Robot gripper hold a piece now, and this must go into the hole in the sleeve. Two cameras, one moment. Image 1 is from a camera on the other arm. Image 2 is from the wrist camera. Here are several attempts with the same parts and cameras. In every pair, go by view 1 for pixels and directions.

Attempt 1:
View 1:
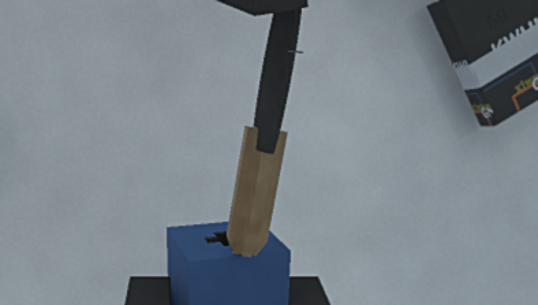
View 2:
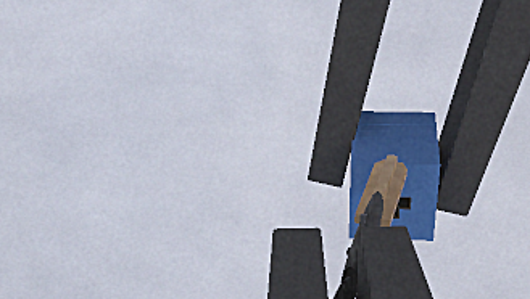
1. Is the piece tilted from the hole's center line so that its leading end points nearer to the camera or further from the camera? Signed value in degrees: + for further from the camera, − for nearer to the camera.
-8
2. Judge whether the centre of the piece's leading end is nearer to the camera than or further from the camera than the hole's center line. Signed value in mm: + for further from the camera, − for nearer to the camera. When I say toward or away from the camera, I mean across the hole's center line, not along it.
-8.0
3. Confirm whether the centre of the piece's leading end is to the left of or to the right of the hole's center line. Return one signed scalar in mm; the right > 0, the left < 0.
2.9
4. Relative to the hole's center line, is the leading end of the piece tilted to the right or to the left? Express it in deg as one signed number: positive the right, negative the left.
-9

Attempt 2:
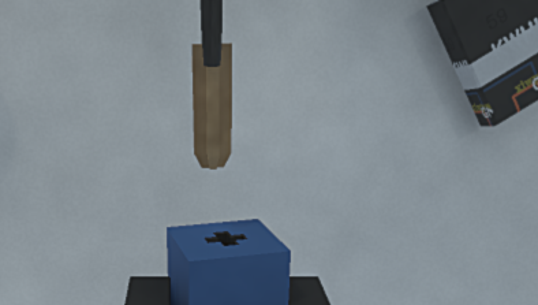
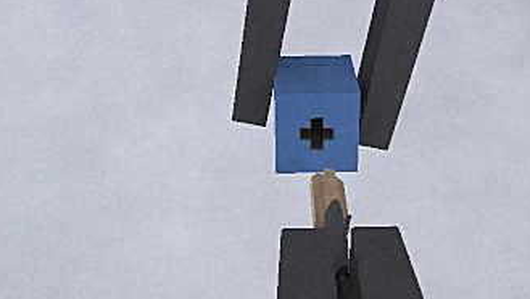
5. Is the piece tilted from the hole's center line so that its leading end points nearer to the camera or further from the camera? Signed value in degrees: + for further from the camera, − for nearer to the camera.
-2
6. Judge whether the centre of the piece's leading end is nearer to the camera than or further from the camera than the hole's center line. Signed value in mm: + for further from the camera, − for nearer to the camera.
3.7
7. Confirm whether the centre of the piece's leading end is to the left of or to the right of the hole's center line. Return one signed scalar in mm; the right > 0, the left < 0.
-2.2
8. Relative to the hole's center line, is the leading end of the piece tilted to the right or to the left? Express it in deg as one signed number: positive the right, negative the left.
1

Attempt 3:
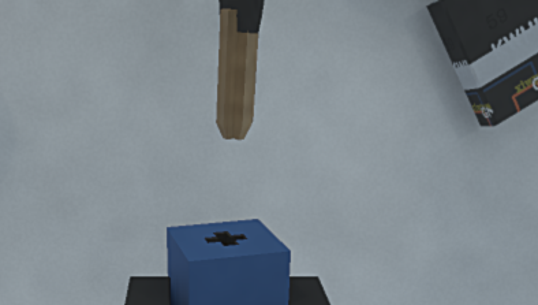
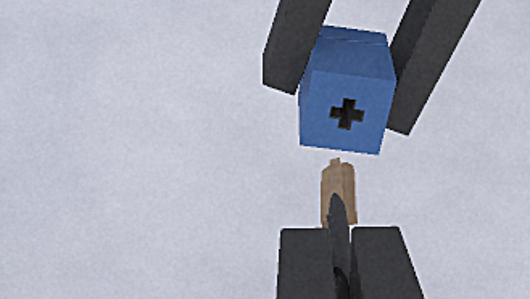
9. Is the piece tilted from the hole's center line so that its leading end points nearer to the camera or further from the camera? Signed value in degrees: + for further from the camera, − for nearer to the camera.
-1
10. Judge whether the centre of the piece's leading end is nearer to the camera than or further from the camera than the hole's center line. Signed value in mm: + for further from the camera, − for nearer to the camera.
3.4
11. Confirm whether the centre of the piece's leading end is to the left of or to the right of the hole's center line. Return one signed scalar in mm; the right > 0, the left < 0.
1.1
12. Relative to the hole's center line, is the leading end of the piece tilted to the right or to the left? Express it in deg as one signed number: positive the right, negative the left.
-2

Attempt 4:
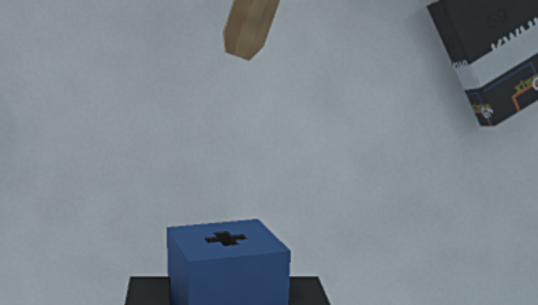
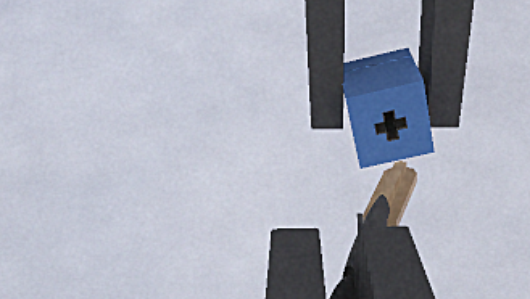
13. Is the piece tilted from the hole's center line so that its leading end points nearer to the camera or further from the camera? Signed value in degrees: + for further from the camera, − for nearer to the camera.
-8
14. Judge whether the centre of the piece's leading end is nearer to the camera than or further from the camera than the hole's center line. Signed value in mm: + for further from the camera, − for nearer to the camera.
-2.4
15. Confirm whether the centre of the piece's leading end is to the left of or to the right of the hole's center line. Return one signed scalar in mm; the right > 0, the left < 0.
1.3
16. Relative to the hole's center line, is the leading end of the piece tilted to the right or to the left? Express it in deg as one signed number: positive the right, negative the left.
-19
